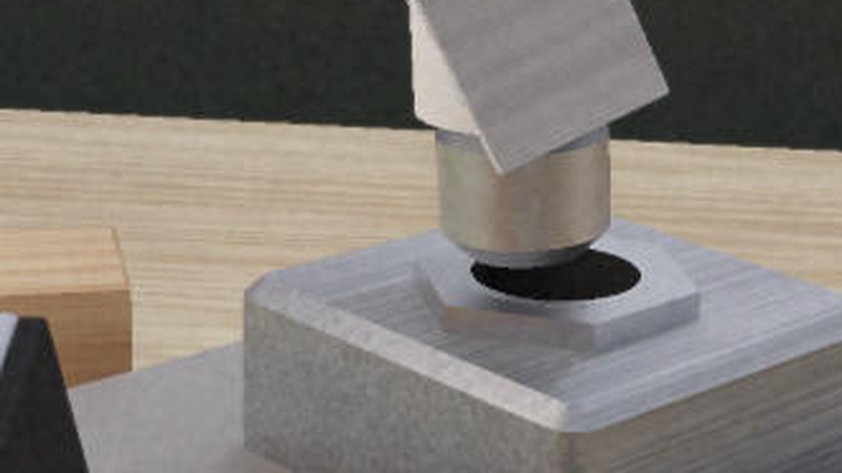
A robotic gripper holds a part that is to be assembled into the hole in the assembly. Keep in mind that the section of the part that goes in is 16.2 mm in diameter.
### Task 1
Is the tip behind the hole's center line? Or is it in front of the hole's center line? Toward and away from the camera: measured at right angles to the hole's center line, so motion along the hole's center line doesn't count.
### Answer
in front
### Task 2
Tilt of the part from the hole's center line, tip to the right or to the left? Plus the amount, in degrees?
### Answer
right, 3.8 degrees
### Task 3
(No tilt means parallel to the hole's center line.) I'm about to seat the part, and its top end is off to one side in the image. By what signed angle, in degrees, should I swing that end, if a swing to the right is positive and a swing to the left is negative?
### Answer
3.8°
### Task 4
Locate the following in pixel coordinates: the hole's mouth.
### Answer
[556, 272]
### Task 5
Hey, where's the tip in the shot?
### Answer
[526, 248]
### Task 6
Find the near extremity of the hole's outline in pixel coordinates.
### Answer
[555, 301]
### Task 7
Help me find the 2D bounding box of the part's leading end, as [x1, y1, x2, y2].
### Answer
[466, 229, 585, 267]
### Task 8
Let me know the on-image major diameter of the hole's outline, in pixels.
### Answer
170 px
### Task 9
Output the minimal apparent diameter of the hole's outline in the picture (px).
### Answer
56 px
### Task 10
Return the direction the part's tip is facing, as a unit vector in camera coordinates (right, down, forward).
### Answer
[-0.01, 0.96, 0.28]
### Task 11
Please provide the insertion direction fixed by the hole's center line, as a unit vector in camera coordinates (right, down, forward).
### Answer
[-0.07, 0.96, 0.28]
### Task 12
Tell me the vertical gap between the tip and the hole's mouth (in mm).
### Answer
3.4 mm
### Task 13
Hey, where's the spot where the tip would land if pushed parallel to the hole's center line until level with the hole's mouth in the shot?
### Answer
[524, 282]
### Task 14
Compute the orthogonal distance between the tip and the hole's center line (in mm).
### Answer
4.3 mm
